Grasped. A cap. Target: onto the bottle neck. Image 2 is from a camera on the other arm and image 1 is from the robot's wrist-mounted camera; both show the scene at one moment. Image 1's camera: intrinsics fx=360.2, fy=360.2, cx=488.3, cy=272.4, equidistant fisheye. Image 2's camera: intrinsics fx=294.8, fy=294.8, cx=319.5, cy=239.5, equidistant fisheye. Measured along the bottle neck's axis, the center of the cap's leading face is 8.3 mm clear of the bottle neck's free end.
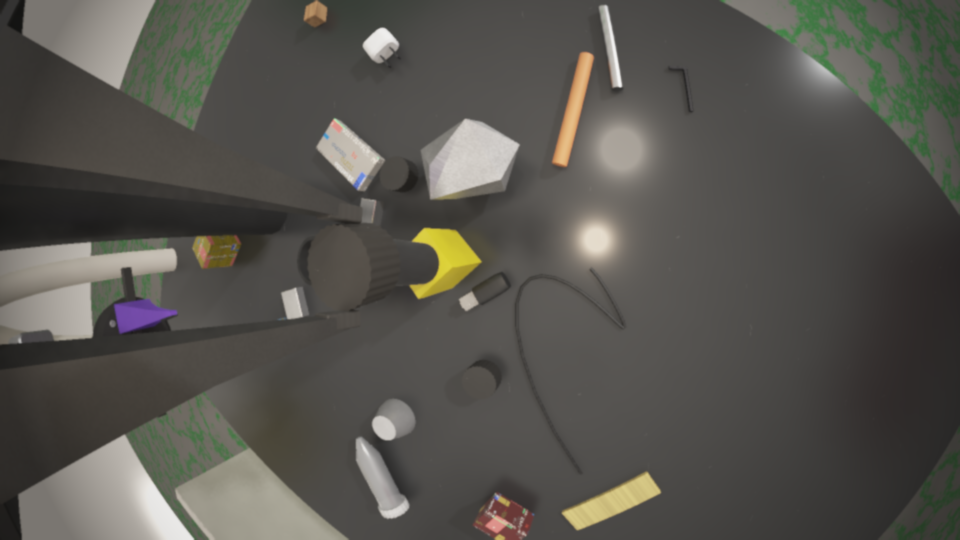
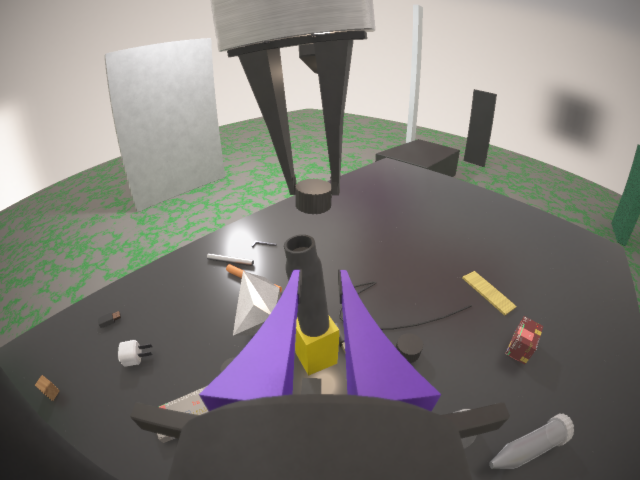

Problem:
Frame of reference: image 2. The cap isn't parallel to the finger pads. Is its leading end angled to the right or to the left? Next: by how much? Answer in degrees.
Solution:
left, 8°

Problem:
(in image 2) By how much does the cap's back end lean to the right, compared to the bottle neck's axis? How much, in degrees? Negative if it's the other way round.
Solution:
8

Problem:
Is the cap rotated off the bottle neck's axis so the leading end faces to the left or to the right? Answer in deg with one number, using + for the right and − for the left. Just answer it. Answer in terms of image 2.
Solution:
-8

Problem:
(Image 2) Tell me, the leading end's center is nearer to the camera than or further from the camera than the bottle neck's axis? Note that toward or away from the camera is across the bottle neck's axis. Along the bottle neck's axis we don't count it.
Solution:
further

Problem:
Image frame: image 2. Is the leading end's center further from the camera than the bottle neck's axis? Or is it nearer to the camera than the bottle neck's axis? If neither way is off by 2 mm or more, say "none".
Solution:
further

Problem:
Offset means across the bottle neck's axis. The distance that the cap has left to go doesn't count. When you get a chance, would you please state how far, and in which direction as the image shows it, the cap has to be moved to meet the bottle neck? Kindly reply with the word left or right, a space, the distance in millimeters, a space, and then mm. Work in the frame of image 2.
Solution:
left 16 mm

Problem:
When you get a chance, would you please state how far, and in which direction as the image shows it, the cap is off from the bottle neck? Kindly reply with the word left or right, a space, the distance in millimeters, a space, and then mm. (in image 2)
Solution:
right 16 mm
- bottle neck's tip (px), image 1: [311, 260]
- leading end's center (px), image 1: [367, 262]
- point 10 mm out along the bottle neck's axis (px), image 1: [296, 260]
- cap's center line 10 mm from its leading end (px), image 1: [351, 265]
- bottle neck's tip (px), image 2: [299, 243]
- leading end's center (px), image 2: [313, 205]
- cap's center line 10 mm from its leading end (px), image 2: [313, 195]
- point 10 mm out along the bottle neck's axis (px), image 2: [297, 232]
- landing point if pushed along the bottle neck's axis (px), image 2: [314, 213]
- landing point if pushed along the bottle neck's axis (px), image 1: [380, 262]

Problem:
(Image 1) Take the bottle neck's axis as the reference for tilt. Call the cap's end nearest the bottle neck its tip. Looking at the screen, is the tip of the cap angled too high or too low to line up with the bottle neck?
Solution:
Too high

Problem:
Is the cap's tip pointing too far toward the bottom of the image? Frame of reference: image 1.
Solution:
No

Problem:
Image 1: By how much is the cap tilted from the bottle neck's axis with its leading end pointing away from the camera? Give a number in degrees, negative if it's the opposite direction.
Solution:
3

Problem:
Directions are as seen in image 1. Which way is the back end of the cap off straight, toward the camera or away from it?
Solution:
Toward the camera, by 3°.
